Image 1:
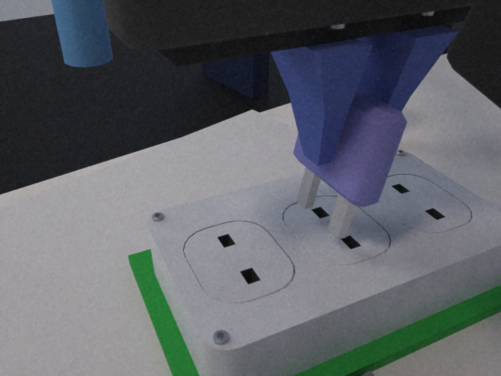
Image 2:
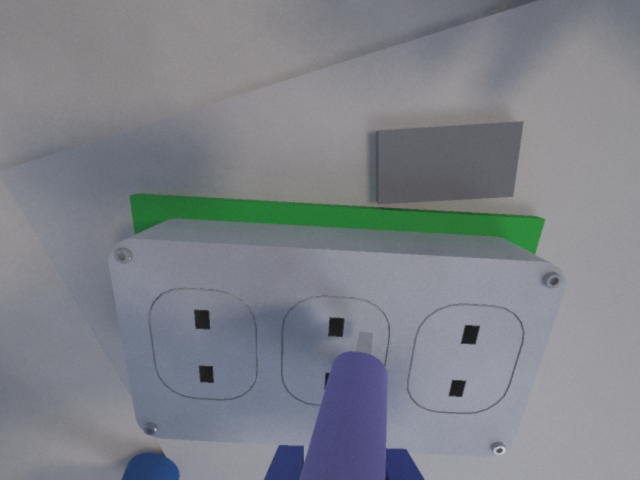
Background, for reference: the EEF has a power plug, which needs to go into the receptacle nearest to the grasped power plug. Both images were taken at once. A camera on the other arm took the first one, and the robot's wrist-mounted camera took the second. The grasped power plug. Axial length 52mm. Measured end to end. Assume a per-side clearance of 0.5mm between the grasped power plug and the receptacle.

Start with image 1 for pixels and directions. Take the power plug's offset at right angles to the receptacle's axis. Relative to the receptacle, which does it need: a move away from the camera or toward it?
away
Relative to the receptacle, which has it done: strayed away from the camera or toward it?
toward
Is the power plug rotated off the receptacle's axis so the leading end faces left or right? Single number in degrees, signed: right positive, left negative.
-9
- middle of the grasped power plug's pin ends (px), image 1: (319, 219)
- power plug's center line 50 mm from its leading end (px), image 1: (356, 97)
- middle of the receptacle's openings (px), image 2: (334, 355)
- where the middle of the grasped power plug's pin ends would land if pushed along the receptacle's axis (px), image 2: (360, 354)
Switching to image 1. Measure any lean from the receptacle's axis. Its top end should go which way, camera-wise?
Toward the camera.
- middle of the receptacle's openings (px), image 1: (334, 226)
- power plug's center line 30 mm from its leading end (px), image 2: (349, 466)
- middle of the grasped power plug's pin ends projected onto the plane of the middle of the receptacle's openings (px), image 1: (317, 234)
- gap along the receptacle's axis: 7.4 mm
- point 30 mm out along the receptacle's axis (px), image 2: (337, 438)
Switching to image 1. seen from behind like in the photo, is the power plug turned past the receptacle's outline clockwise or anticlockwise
anticlockwise
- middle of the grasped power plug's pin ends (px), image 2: (363, 369)
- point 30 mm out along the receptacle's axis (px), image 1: (342, 163)
